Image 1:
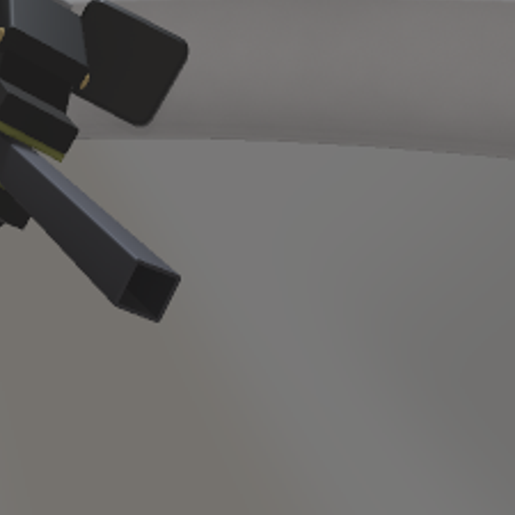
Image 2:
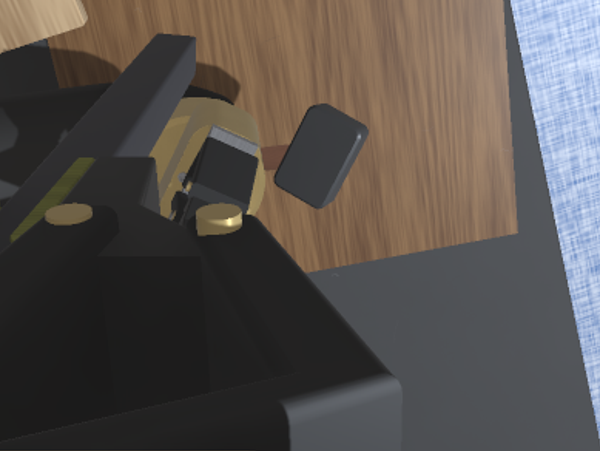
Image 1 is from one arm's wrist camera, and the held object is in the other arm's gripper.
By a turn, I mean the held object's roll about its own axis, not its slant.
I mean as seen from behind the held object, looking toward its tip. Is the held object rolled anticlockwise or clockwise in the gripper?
Clockwise
